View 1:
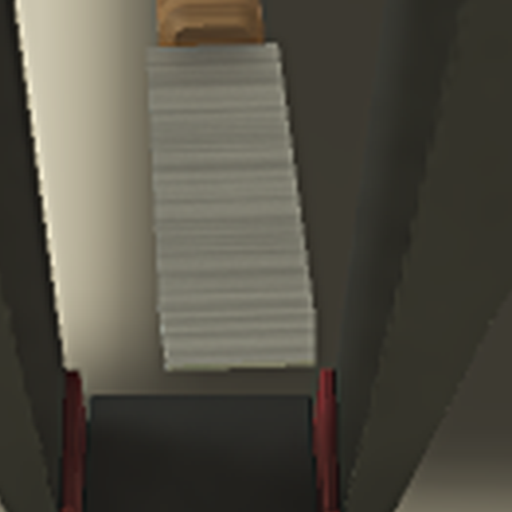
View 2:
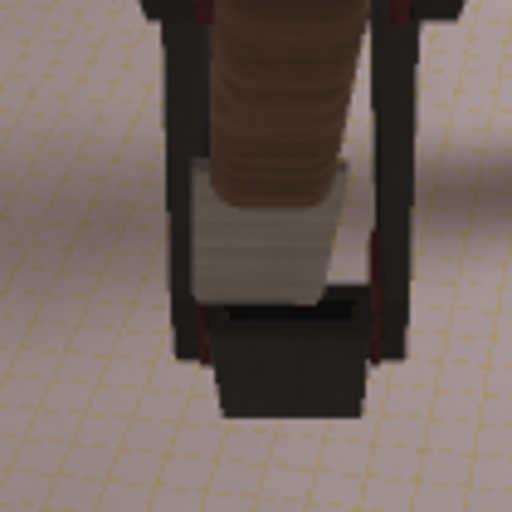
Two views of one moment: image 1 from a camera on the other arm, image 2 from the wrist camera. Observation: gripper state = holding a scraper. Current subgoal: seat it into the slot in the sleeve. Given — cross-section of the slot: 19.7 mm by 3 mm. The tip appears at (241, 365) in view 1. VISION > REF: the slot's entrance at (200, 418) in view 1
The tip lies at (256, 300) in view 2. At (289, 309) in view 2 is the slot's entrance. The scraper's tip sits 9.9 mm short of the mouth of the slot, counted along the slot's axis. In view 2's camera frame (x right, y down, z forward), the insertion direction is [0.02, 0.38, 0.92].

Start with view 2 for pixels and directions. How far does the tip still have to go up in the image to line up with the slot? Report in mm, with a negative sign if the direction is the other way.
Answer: 1.2
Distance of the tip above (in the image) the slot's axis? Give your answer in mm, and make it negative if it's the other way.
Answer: -1.2
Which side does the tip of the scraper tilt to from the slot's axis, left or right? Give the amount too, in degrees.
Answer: 3° left
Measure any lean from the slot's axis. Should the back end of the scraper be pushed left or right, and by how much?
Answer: Left, 3°
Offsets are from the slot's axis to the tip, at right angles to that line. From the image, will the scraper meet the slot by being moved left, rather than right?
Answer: No
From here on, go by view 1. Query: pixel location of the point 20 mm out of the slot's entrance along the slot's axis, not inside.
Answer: (200, 299)
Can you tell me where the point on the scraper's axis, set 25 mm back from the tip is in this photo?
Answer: (228, 226)
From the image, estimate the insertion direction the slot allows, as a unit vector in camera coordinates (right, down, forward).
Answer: [0.00, 0.77, -0.64]
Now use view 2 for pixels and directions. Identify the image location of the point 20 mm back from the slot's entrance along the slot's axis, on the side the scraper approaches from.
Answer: (288, 274)
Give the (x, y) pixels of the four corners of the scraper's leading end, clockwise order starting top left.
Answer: (197, 296), (315, 298), (315, 304), (196, 302)
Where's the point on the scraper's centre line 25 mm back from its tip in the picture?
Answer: (261, 253)
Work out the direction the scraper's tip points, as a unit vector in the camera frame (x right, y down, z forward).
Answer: [-0.02, 0.39, 0.92]
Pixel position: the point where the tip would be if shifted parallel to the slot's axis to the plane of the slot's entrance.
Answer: (257, 316)
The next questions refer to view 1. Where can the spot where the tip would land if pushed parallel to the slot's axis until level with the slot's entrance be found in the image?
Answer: (242, 426)
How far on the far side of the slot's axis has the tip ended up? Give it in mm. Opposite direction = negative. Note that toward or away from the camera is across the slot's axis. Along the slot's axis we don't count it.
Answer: 1.3
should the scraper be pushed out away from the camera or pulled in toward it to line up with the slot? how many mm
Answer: pulled in toward the camera, 1.3 mm
